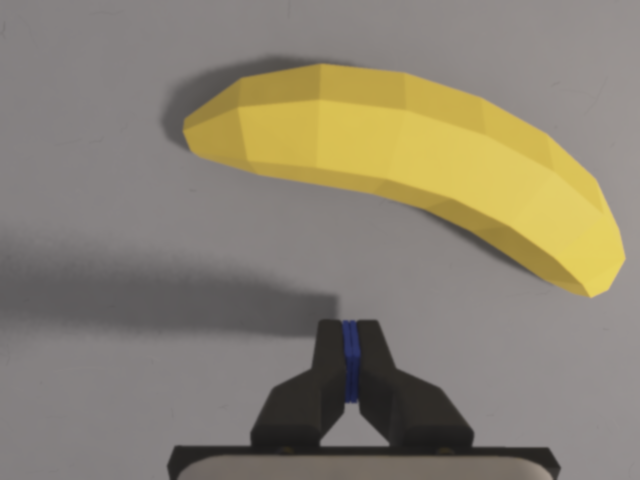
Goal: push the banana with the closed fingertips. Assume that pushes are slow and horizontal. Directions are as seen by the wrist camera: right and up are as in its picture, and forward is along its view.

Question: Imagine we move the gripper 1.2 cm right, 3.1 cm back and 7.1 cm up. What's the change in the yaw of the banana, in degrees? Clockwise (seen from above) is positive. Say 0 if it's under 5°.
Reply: 30
